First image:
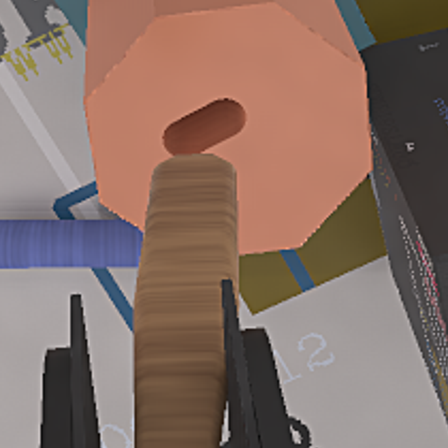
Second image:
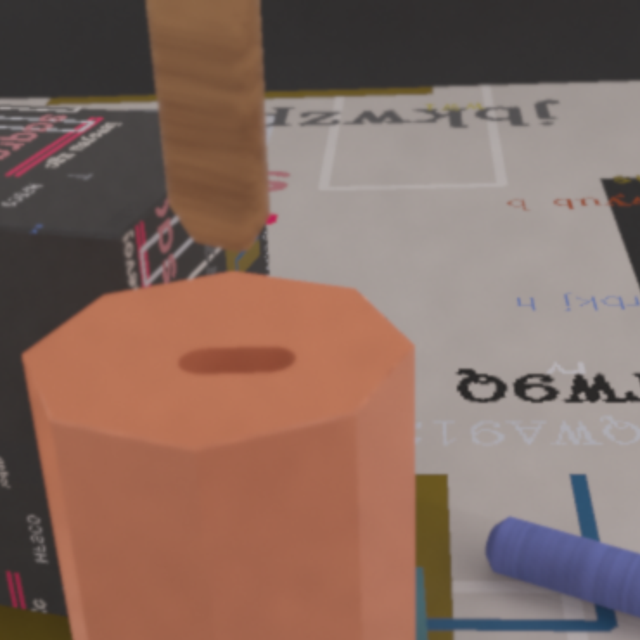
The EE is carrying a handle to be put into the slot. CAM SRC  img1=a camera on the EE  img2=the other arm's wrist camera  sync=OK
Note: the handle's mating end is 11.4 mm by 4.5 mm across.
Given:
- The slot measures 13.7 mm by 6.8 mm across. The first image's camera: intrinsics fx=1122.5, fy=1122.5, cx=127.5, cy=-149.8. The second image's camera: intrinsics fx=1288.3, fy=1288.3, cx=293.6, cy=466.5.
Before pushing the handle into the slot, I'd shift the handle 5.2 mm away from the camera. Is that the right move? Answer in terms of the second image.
Not yet. Swing the handle's tail end 9 deg away from the camera, pivoting on its leading end. Twist it 25 deg counterclockwise, as seen from its tail end. Then make that move, and guide it straight in.
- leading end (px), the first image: (195, 163)
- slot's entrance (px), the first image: (204, 128)
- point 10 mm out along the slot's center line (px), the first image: (209, 164)
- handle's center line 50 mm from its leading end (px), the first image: (180, 393)
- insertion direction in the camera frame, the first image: [-0.01, -0.29, 0.96]
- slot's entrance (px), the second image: (236, 360)
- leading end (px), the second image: (221, 240)
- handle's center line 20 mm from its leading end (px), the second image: (206, 57)
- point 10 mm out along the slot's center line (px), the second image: (230, 279)
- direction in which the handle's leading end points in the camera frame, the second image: [0.04, 0.76, 0.65]
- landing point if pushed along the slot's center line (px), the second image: (233, 381)
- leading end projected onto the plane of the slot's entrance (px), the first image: (187, 102)
